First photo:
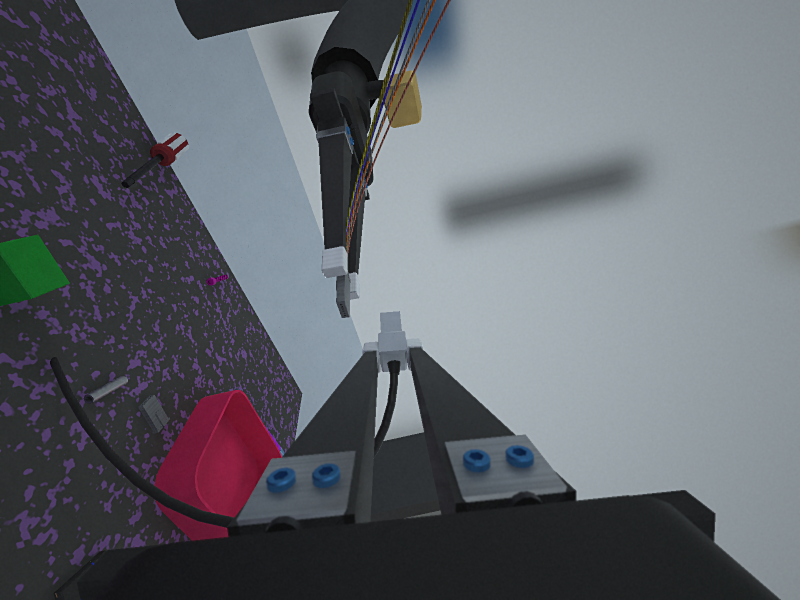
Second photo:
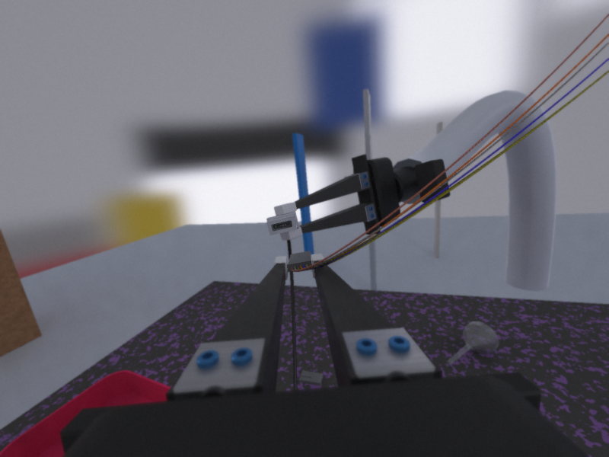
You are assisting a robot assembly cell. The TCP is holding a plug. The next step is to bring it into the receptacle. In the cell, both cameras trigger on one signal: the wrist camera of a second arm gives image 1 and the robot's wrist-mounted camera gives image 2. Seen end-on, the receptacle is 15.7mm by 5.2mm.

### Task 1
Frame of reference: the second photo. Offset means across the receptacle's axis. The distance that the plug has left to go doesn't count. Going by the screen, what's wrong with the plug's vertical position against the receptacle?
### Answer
It's low
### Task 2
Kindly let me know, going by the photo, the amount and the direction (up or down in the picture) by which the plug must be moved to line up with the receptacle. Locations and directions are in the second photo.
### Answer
Up, 21.8 mm
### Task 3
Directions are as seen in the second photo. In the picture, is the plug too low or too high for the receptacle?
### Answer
It's too low in the picture.
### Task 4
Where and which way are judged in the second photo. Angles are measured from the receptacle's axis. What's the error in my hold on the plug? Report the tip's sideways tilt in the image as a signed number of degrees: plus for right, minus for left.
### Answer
3°
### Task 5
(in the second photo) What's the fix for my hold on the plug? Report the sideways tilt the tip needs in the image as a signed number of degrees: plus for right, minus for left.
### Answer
-3°
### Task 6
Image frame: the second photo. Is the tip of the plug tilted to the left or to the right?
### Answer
The tip is tilted to the right.
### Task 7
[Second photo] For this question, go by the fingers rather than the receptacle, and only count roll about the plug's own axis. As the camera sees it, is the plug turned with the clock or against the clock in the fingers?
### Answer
against
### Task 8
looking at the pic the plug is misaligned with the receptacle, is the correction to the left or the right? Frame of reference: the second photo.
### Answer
to the left
